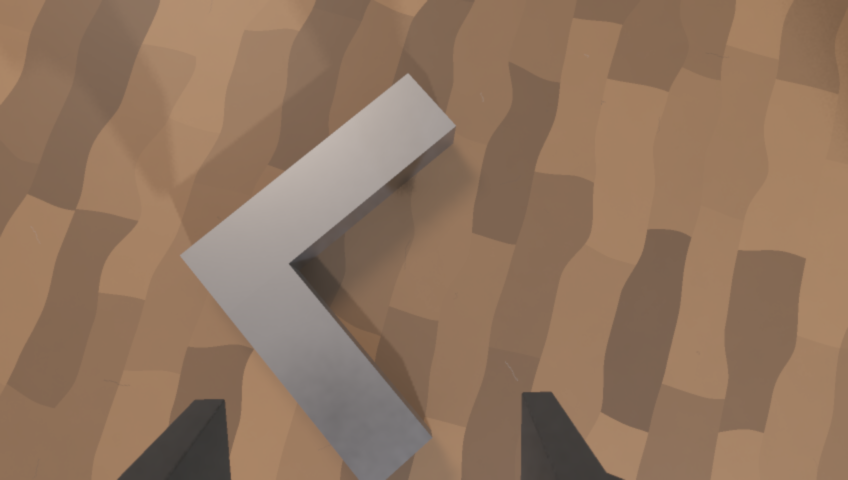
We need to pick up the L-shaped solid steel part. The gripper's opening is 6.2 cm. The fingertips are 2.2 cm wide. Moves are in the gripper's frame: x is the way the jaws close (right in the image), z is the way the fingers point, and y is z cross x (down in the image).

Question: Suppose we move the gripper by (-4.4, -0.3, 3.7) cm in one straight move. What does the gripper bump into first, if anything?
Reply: Nothing

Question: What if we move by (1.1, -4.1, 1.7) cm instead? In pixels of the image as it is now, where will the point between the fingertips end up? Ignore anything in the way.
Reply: (423, 240)

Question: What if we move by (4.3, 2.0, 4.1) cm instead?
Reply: (536, 433)

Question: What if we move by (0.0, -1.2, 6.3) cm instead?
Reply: (387, 306)

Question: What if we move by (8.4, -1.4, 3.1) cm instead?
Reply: (705, 328)

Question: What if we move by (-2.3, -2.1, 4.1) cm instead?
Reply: (299, 298)
